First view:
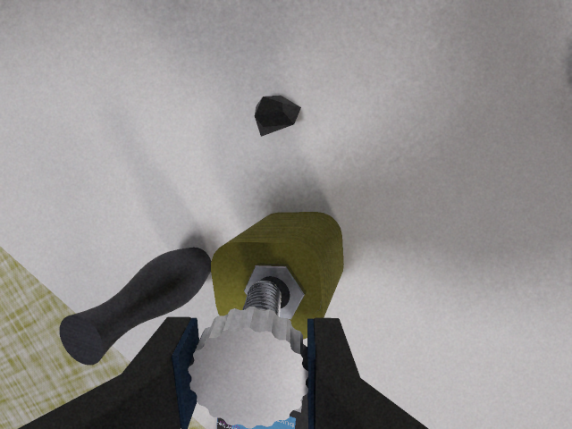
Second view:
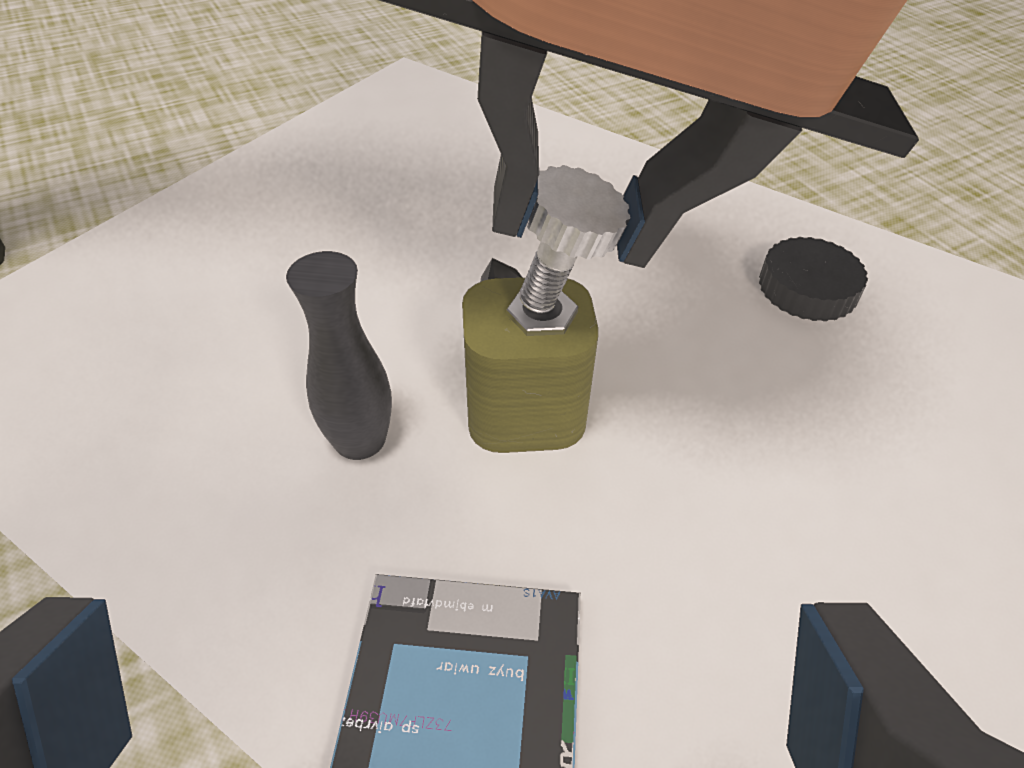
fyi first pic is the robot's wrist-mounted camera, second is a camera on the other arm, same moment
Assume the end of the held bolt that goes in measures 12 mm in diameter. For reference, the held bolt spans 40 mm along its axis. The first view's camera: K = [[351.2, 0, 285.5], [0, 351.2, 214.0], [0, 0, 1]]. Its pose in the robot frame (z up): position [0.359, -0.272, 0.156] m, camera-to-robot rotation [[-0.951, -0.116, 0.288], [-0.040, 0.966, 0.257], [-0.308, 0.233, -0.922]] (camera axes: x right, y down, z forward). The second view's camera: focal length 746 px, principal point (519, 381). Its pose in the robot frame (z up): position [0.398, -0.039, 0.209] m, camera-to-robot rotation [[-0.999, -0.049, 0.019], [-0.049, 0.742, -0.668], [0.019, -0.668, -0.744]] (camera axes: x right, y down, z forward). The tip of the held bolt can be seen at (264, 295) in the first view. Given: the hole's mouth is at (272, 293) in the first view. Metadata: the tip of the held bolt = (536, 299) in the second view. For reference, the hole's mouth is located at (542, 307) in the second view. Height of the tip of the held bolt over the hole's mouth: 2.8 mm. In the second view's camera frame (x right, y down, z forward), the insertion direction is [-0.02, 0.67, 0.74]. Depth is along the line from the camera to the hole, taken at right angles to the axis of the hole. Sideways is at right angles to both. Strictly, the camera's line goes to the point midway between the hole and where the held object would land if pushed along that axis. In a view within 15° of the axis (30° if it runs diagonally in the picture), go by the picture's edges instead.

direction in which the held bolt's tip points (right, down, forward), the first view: [0.04, -0.28, 0.96]
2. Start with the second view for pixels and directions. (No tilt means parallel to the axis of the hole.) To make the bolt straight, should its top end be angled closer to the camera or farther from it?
It should be angled farther from the camera.
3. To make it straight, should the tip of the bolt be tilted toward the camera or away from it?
The tip should be tilted 2° toward the camera.
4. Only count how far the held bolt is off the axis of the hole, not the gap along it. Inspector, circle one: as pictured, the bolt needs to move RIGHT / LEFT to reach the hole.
Right
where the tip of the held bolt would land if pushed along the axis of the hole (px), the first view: (267, 291)
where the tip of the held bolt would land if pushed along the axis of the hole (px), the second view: (536, 306)
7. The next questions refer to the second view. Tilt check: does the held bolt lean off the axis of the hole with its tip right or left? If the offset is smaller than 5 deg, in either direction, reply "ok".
left
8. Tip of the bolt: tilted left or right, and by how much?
Left by 16°
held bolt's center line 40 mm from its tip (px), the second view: (581, 199)
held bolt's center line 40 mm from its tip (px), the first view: (248, 380)
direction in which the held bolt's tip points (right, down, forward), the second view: [-0.29, 0.61, 0.74]
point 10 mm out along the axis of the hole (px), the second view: (543, 282)
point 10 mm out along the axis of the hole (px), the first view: (262, 306)
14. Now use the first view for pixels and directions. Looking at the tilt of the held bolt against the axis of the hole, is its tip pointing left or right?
left
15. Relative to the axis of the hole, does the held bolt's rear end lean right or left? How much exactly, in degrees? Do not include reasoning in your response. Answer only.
right, 14 deg
